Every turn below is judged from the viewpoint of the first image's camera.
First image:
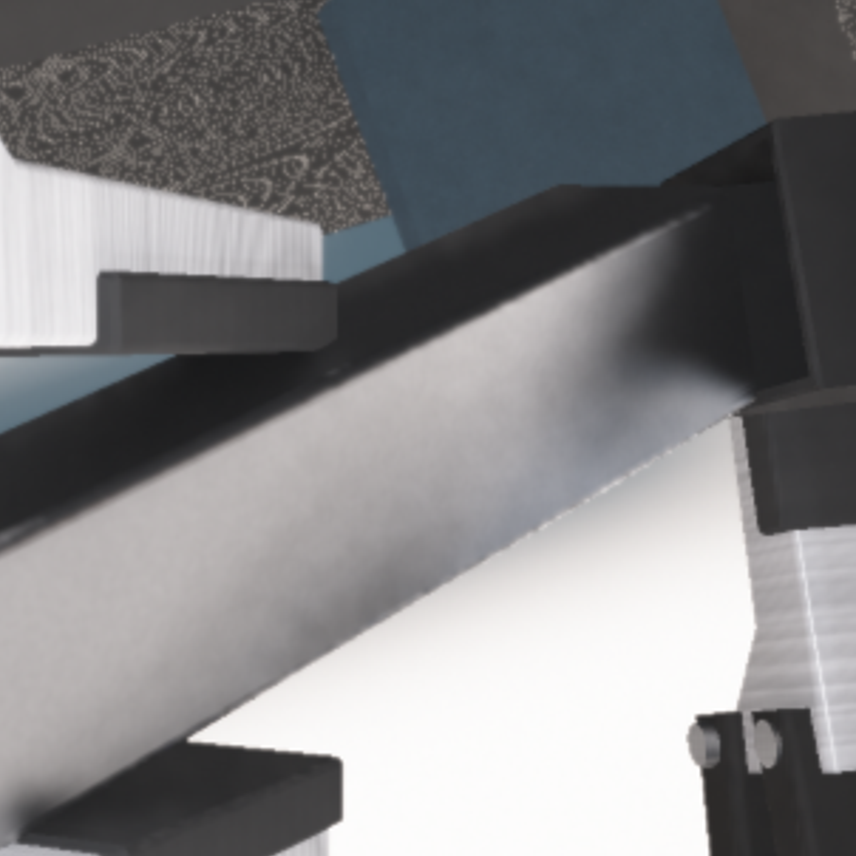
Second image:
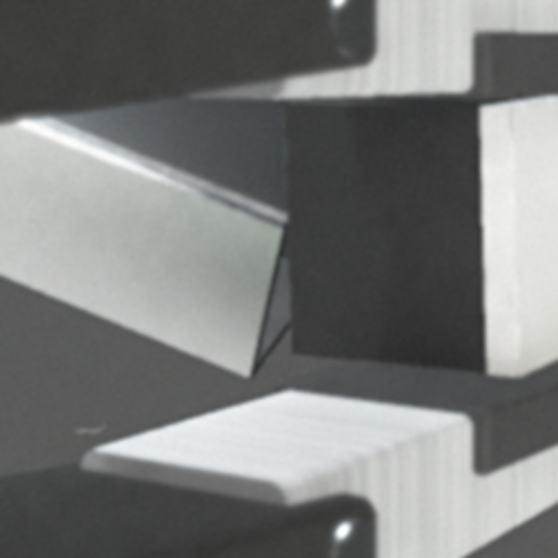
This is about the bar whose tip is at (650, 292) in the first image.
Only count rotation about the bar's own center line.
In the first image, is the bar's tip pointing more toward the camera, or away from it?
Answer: Away

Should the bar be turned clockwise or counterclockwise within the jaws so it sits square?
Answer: Counterclockwise
